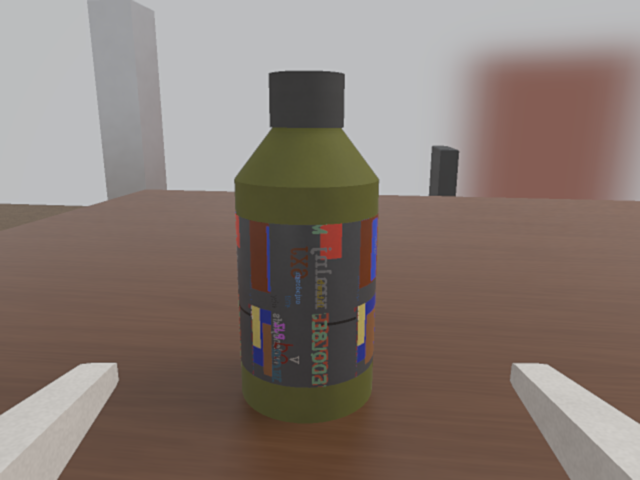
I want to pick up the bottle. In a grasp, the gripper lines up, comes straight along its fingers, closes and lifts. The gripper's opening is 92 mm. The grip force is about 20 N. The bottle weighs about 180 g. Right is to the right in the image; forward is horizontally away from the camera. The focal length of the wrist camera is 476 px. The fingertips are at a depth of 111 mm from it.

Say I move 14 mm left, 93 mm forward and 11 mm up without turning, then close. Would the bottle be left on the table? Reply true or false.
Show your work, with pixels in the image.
Open fingertips: (172, 234) and (393, 234)
Their height above the table: 64 mm
Way in: clear.
The fingers overlap it by 38 mm from their tips.
Width at the pads: 55 mm
Once gripped, the pads press on it head-on.
Weight: about 180 g
Center of mass: (307, 266)
The pads can hold that.
Answer: false

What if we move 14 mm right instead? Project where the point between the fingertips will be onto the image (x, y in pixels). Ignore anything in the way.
(373, 372)

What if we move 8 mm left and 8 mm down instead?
(282, 402)

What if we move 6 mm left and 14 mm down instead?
(288, 424)

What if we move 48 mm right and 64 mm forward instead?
(448, 282)

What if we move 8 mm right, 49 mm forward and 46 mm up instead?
(343, 157)

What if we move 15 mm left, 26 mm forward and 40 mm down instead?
(266, 446)

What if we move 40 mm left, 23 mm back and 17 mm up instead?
(92, 351)
